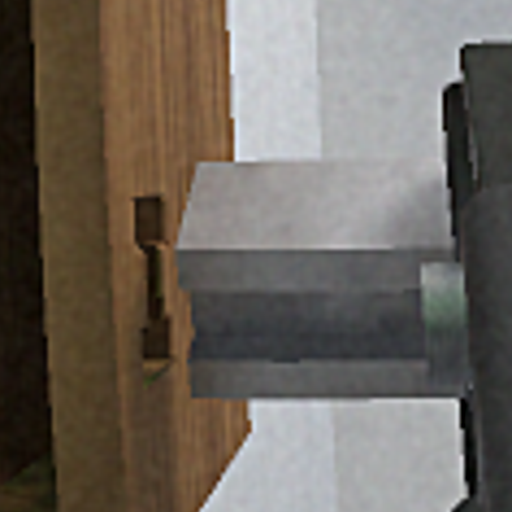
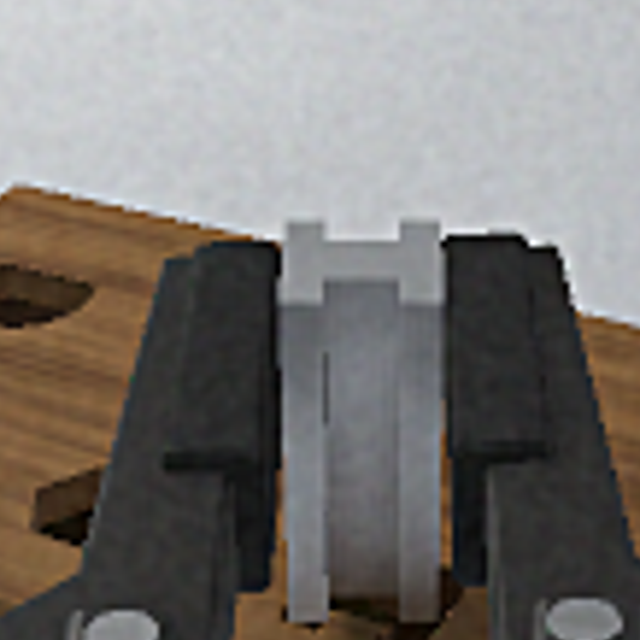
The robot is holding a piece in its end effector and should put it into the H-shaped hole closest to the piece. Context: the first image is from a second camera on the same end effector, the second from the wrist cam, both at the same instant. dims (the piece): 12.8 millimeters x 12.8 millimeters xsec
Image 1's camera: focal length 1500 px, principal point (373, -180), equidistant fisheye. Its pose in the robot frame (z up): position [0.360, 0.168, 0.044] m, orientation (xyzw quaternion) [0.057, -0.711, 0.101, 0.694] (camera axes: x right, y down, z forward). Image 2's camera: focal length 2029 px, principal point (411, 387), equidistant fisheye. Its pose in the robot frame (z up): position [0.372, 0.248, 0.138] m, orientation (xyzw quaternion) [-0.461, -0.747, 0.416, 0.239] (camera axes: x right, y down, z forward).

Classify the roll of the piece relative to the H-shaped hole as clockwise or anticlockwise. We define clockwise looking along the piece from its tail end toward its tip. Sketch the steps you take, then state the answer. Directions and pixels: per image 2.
Across its tip, its midline runs from (291, 574) to (435, 574)
Matched to the H-shaped hole, that would run from (301, 553) to (428, 596)
So it's rolled about 28° anticlockwise
So: Anticlockwise
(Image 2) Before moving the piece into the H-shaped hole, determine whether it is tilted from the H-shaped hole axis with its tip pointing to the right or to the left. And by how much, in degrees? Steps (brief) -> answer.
Tip at (363, 575)
30 mm back along its center line: (362, 284)
If it were straight, that would be at (348, 281)
The difference has a component of 13.1 px to the right
At about 12.42 px/mm, that's 13.1 / 12.42 = 1.1 mm
Its tail end leans asin(1.1 / 30) = 2° that way, so its tip points to the left
So: Left, 2°
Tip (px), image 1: (194, 277)
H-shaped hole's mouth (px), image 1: (155, 285)
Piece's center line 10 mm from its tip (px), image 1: (329, 277)
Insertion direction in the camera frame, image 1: [-1.00, 0.07, 0.02]
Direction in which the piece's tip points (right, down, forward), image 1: [-1.00, 0.03, 0.03]
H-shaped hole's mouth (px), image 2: (379, 595)
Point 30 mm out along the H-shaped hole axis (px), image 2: (366, 308)
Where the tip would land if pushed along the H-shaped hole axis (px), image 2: (365, 603)
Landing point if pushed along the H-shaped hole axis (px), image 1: (151, 279)
